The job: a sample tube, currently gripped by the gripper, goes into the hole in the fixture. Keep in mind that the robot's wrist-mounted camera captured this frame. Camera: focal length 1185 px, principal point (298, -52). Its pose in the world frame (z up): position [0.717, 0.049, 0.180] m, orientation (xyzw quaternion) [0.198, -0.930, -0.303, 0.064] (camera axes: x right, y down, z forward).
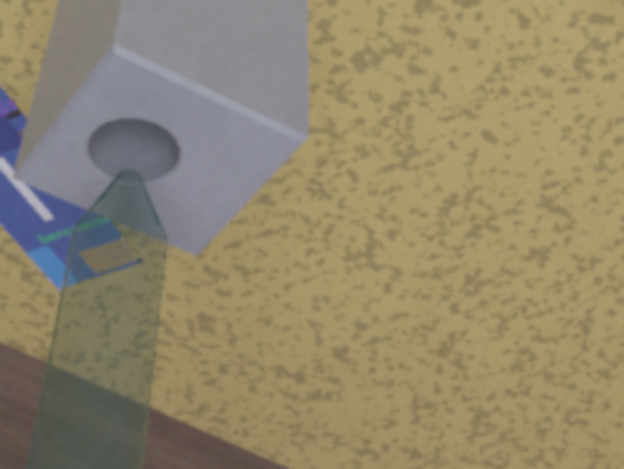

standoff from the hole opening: 4.9 mm
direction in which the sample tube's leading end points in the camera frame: [0.00, -0.59, 0.81]
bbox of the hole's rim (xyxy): [87, 120, 178, 184]
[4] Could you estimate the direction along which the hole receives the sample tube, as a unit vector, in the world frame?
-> [0.00, 0.00, -1.00]
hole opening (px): (133, 153)
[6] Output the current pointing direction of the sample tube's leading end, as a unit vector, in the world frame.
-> [0.00, 0.00, -1.00]
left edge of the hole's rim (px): (87, 147)
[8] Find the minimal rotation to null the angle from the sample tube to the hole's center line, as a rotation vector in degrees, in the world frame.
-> [0, 0, 0]
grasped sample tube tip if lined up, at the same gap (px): (129, 177)
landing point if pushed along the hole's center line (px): (133, 152)
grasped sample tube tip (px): (129, 176)
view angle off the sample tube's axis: 47°
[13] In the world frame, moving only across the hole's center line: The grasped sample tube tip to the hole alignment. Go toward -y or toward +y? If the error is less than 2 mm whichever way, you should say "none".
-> none
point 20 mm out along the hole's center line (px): (116, 261)
